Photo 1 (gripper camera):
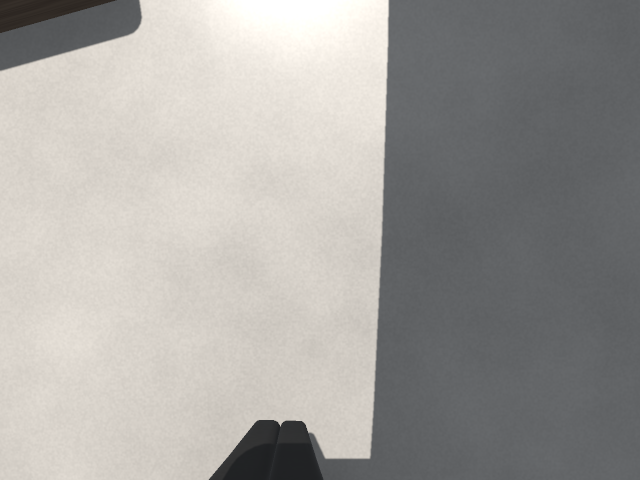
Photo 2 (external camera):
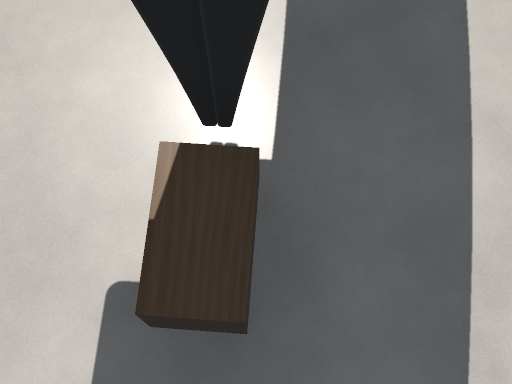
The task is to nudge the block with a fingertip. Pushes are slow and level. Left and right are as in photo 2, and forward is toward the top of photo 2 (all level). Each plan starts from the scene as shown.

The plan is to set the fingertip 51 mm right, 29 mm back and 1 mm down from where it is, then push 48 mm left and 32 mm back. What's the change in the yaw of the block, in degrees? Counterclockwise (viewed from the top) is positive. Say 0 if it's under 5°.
-25

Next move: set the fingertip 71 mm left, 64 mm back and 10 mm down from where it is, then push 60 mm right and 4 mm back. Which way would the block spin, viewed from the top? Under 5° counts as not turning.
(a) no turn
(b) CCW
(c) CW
b

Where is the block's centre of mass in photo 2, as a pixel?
[203, 238]

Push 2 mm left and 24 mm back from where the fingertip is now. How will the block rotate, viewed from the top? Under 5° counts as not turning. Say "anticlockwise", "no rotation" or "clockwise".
no rotation

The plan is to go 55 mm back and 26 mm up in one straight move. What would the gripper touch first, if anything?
The block

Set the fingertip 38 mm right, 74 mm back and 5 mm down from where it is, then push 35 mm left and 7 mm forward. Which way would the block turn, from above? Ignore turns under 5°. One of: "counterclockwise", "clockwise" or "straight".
clockwise

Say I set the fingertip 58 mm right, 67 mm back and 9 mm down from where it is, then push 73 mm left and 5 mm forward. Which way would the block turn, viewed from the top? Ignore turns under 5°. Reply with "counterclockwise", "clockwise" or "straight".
clockwise

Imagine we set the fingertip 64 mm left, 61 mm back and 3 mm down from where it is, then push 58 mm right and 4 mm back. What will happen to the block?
It slides, and turns counterclockwise by about 35° (seen from above).

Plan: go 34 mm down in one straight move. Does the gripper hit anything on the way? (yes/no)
yes

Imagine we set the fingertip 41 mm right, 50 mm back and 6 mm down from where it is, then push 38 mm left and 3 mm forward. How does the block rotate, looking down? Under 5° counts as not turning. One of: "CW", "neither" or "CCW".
neither

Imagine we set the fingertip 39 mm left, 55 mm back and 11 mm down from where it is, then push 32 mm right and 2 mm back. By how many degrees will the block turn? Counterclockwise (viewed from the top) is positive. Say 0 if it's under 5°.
27
